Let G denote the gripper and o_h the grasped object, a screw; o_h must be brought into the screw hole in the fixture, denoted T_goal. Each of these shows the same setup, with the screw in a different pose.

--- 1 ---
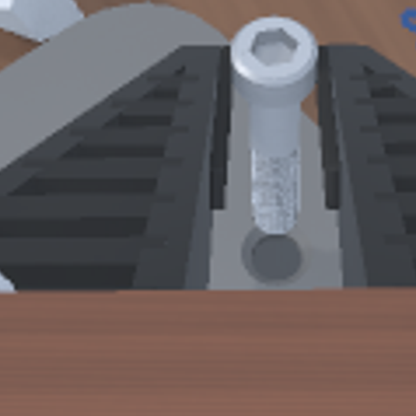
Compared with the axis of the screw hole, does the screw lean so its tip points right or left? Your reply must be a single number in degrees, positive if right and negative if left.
0.0
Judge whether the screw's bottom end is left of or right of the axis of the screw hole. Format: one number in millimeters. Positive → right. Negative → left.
-0.2
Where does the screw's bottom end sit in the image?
(275, 215)
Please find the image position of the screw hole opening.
(276, 252)

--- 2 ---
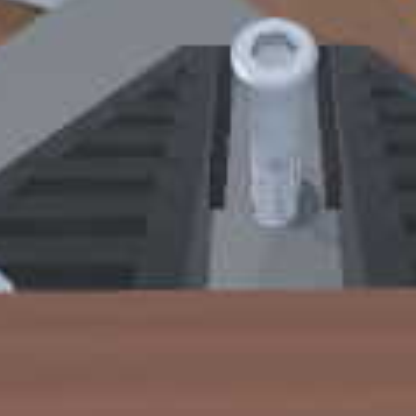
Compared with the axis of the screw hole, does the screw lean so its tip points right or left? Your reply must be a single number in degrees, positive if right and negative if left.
-2.3
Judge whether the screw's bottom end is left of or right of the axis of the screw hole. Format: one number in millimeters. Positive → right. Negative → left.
-3.0
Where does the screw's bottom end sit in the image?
(275, 207)
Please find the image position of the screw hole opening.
(296, 197)

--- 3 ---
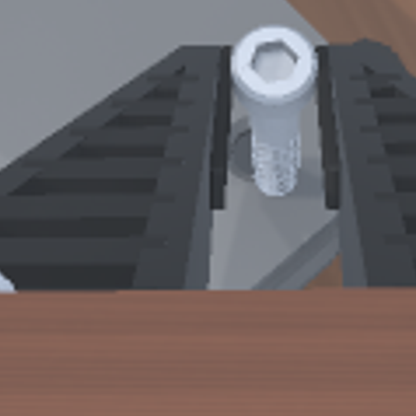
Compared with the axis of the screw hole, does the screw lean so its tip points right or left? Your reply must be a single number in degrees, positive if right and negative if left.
0.2
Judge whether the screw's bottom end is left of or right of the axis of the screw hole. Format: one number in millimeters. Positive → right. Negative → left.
2.4
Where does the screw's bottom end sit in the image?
(275, 176)
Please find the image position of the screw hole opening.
(257, 148)

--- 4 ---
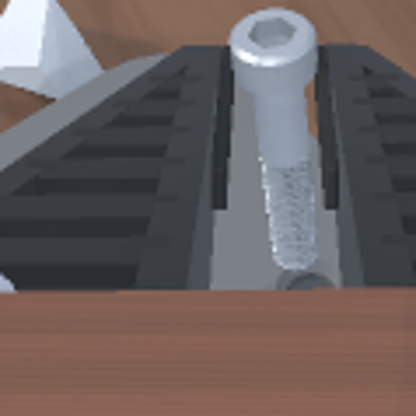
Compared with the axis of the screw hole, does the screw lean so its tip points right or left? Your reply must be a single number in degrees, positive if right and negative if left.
4.7
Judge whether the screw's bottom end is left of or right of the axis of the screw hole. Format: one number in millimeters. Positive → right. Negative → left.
-2.3
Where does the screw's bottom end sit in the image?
(295, 253)
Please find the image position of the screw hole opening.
(312, 290)
